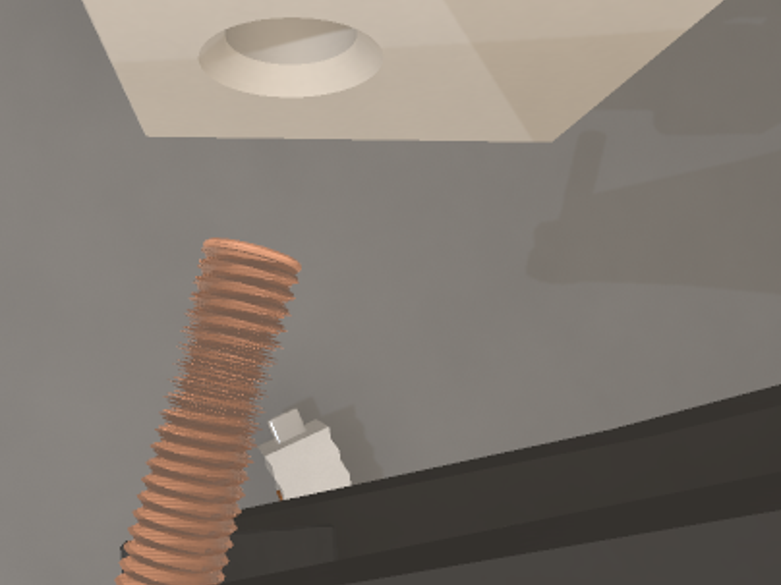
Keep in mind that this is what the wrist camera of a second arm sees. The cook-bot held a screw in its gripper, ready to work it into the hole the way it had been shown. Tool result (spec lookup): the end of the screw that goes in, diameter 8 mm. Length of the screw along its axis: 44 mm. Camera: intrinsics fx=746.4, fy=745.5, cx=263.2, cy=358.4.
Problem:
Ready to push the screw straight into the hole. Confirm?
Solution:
No. Tilt the screw's rear end 13° right, pivoting on its leading end. Move the screw 3 mm right and 4 mm to the near side. Then guide it straight in.

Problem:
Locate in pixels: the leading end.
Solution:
(253, 252)

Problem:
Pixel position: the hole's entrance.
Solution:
(290, 62)

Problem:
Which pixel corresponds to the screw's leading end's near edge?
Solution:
(252, 243)

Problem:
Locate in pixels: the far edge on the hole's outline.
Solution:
(288, 88)

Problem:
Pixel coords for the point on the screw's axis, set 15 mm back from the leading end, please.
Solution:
(204, 444)

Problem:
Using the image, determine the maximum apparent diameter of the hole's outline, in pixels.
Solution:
132

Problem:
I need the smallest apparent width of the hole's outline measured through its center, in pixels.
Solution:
56

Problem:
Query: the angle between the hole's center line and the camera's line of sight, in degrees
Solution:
67

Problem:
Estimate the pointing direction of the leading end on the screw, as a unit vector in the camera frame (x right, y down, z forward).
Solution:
[0.25, -0.97, 0.03]

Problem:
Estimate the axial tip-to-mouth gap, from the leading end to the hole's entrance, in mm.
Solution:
13

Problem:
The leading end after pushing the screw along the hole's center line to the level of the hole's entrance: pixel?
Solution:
(255, 86)
